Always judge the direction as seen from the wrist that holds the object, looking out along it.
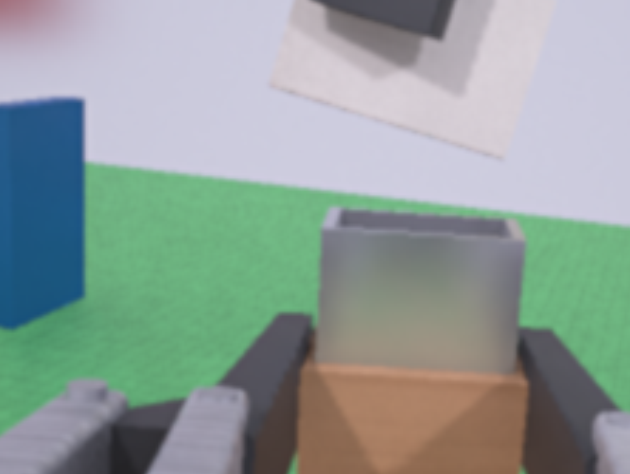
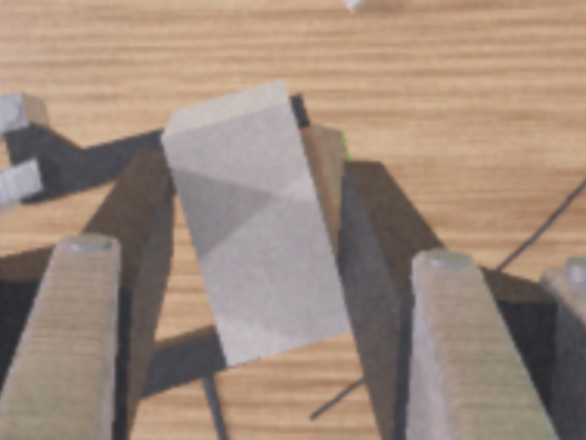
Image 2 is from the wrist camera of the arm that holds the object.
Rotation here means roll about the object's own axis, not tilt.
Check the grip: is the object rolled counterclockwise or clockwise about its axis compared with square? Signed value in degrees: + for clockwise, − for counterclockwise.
-19
